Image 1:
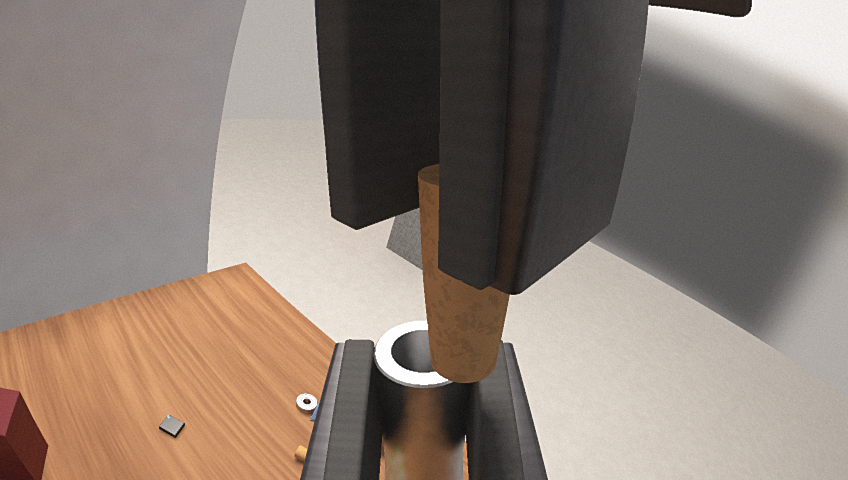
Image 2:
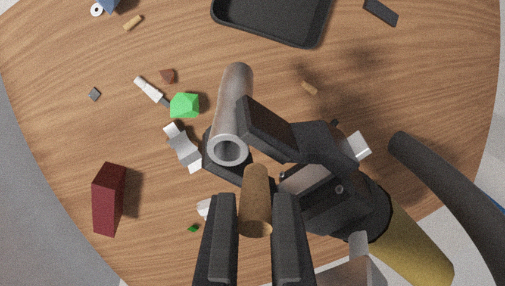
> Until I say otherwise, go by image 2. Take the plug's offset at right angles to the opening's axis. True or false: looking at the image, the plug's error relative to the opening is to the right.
True
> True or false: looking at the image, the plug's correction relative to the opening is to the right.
False
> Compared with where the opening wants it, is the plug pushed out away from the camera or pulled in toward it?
Pushed out
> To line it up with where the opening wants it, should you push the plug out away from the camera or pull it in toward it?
Pull in
